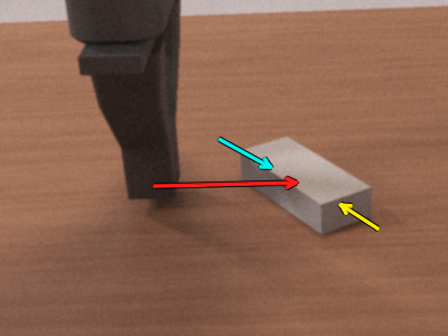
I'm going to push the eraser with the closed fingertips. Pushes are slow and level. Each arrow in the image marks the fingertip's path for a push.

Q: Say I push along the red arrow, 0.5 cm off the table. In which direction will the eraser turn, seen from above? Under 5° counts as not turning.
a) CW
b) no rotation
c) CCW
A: a
